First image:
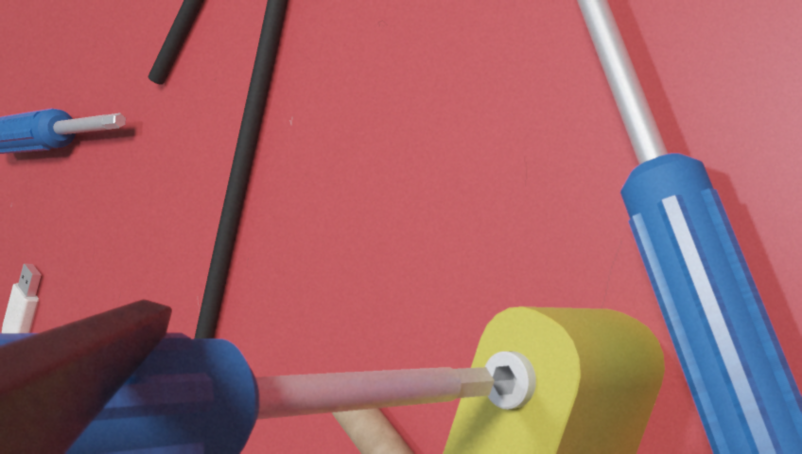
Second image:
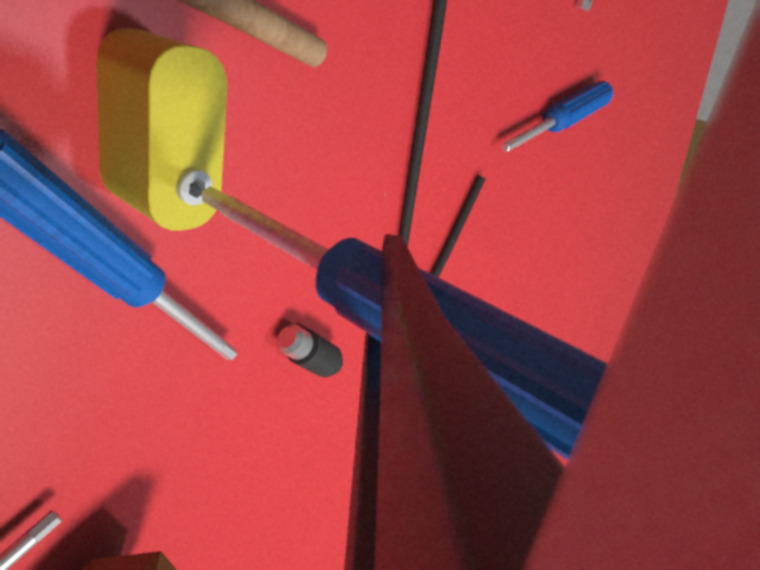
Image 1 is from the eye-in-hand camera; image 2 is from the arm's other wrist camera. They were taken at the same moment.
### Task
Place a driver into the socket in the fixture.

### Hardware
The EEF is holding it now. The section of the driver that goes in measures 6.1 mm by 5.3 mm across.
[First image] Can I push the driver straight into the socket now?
Yes. It's lined up and straight, so guide it straight in.
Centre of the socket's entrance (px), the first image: [503, 380]
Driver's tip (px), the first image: [482, 381]
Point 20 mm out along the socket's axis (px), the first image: [435, 385]
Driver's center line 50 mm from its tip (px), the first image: [269, 397]
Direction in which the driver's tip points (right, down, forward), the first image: [0.70, 0.08, 0.71]
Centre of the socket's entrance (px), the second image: [197, 188]
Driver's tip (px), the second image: [208, 195]
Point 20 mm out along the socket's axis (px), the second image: [234, 209]
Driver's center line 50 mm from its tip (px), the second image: [318, 256]
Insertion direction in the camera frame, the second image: [-0.72, -0.40, 0.56]
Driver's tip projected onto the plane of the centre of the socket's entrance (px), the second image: [197, 188]
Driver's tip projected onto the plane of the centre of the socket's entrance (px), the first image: [503, 380]
